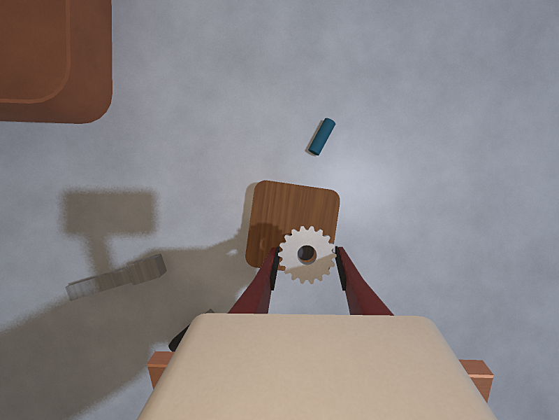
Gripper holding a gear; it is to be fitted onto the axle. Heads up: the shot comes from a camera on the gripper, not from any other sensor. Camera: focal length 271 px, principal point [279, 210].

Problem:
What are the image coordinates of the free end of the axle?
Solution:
[305, 251]
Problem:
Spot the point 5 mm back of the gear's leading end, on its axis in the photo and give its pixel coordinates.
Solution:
[306, 254]
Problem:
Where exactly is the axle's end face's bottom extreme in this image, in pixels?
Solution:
[305, 260]
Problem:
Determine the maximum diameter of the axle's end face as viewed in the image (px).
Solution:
17 px
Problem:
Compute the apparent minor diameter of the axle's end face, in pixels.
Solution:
17 px
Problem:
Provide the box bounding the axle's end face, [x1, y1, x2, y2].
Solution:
[297, 243, 314, 260]
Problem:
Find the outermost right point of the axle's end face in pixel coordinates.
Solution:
[314, 251]
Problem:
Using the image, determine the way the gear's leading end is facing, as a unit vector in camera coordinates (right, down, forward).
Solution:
[0.10, 0.05, 0.99]
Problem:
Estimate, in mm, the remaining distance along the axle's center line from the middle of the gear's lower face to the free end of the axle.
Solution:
Unclear when looking along the axis: probably 0 to 18 mm. A side view would settle it.
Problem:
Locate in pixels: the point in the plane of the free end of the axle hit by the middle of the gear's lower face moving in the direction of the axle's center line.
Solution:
[305, 251]
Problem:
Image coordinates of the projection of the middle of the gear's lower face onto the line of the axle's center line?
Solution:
[306, 253]
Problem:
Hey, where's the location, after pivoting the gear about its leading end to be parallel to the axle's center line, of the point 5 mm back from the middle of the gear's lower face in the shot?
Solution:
[308, 254]
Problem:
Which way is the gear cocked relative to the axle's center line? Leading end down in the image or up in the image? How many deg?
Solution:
down, 5°
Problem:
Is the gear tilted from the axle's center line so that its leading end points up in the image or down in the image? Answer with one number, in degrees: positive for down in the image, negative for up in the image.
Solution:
5
